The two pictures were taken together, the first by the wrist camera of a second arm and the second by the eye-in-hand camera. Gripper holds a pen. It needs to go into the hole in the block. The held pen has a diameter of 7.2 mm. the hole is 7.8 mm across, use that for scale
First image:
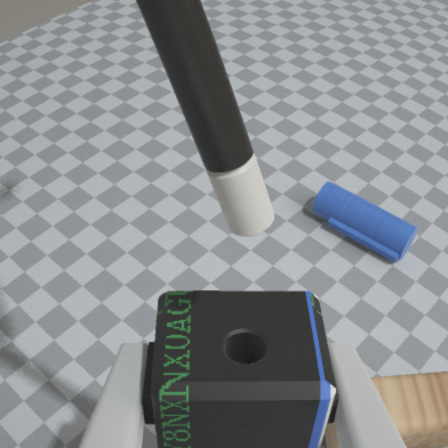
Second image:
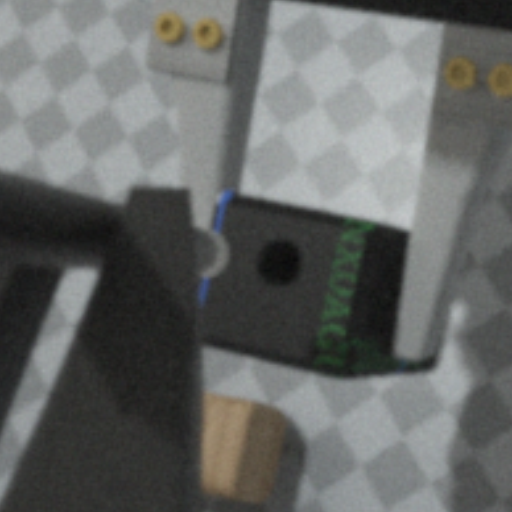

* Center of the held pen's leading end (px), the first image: (253, 225)
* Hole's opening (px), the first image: (245, 345)
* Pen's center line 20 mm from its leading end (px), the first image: (211, 112)
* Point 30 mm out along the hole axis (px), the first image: (254, 207)
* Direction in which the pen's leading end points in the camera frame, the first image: [0.32, 0.64, 0.70]
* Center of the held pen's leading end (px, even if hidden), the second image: (206, 253)
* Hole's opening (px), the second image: (279, 263)
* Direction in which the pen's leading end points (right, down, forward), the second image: [-0.03, 0.09, 1.00]
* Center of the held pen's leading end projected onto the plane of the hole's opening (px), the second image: (279, 263)
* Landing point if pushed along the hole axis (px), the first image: (245, 345)
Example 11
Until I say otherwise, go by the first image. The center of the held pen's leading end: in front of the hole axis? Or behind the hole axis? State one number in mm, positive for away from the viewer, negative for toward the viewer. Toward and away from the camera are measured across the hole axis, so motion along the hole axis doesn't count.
0.0
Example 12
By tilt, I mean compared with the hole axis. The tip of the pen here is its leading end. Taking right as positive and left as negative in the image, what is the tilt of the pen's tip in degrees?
18°
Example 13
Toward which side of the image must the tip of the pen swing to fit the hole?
Left
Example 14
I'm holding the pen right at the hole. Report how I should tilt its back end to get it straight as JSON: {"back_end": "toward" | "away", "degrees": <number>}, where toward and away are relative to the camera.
{"back_end": "away", "degrees": 4}
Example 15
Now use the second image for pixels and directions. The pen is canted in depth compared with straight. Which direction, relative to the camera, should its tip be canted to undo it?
Toward the camera
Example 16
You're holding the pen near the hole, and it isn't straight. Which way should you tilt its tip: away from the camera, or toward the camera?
toward
